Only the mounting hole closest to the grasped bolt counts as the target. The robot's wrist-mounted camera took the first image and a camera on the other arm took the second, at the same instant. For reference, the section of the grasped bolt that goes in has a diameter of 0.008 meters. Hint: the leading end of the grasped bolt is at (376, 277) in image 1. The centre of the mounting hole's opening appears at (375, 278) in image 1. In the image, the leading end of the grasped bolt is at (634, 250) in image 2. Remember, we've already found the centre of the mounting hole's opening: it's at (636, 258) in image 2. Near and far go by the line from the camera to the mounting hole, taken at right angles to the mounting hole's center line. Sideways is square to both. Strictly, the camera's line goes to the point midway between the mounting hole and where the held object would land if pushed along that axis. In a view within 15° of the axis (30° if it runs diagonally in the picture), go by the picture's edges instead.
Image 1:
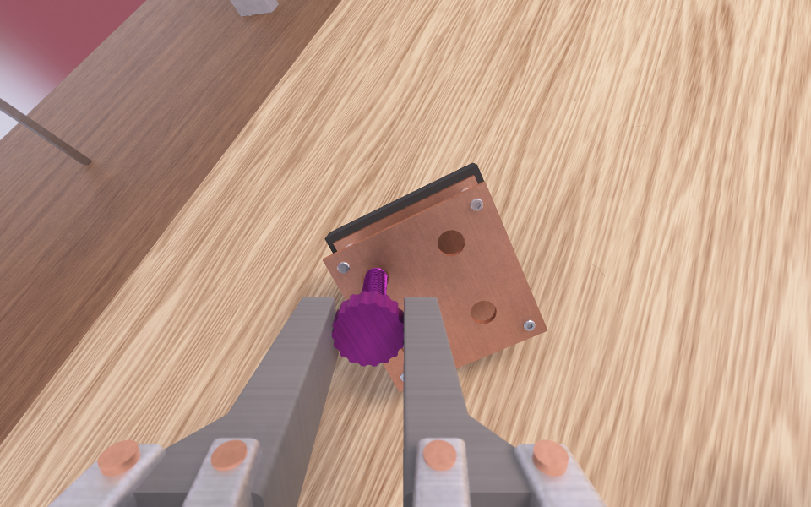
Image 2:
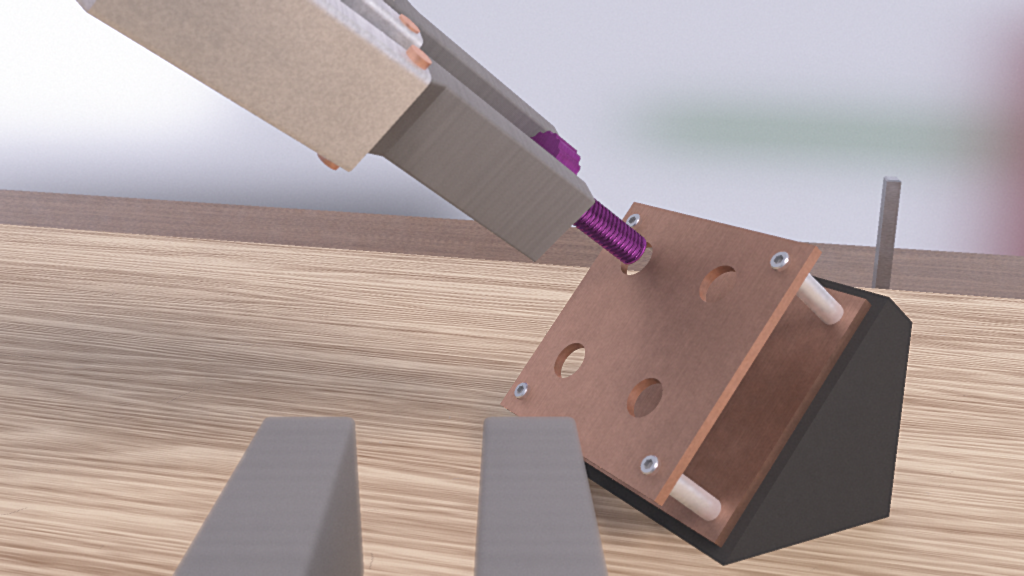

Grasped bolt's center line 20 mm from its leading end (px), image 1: (372, 305)
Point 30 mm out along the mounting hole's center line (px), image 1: (368, 317)
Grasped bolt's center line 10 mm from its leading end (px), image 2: (606, 229)
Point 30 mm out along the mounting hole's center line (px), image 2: (554, 185)
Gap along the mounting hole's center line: 2.2 mm
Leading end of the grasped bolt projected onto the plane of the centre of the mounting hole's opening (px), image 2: (640, 256)
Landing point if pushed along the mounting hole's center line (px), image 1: (376, 275)
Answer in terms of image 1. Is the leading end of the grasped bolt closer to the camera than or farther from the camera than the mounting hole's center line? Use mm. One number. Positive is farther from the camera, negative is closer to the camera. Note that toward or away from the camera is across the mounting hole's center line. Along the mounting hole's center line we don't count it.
-1.0
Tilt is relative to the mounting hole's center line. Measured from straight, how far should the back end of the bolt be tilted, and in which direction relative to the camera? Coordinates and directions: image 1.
3°, toward the camera
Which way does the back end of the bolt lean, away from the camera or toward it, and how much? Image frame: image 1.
Away from the camera, 3 degrees.
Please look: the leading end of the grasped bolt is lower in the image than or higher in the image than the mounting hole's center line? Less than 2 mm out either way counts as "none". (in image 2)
none
